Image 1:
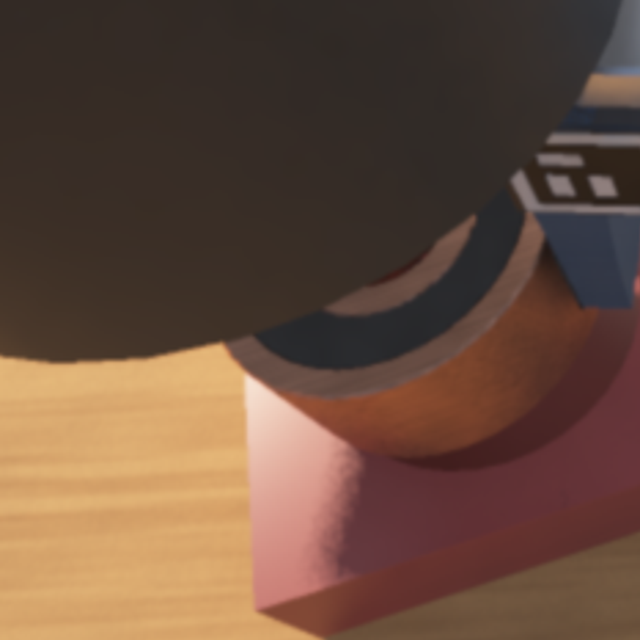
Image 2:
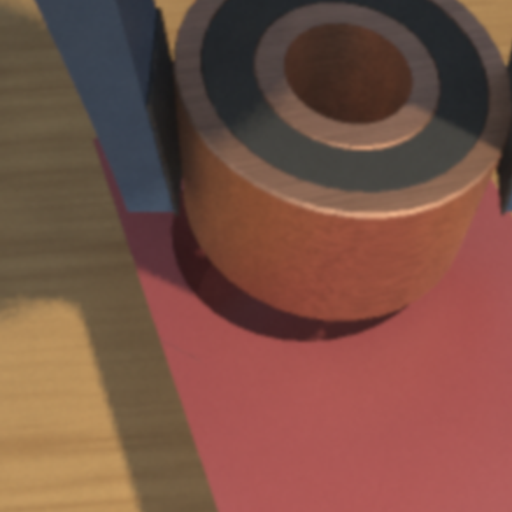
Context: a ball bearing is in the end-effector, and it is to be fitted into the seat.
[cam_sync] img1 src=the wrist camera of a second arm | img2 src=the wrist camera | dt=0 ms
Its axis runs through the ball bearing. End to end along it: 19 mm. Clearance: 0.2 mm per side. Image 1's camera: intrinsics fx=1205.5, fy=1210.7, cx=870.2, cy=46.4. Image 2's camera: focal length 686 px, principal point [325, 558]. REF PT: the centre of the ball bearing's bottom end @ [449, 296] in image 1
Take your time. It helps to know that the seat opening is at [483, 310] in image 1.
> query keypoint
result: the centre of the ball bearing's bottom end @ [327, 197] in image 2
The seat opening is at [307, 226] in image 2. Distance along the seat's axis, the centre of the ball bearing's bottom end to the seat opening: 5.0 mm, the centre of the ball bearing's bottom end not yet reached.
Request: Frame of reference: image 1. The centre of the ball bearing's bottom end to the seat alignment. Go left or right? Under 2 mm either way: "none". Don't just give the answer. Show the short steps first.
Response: Leading end at [449, 296], seat at [483, 310]
Gap along the axis ≈ 5.0 mm
Pushed straight in, it lands at [460, 311]
Its miss has a component of 23.0 px left
Scale that way ≈ 7.61 px/mm
Offset = 23.0 / 7.61 = 3.0 mm
Answer: Right

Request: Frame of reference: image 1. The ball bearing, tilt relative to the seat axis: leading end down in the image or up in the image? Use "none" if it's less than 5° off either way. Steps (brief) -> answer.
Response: Leading end at [449, 296]
10 mm back along its center line: [415, 261]
If it were straight, that would be at [425, 264]
The difference has a component of 3.4 px up in the image
At about 7.88 px/mm, that's 3.4 / 7.88 = 0.4 mm
Its top leans asin(0.4 / 10) = 2° that way, so its leading end points down in the image
Answer: none
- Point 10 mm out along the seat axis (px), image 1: [462, 279]
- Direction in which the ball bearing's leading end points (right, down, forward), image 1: [0.13, 0.59, 0.80]
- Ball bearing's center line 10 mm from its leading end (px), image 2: [337, 138]
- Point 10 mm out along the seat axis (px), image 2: [305, 170]
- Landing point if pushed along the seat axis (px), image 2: [327, 224]
